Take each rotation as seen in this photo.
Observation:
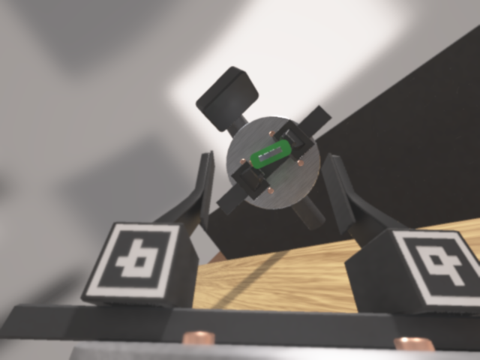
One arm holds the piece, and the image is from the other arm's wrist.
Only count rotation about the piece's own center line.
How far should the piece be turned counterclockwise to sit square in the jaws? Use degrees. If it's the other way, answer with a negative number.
19

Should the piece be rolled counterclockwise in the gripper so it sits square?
Yes
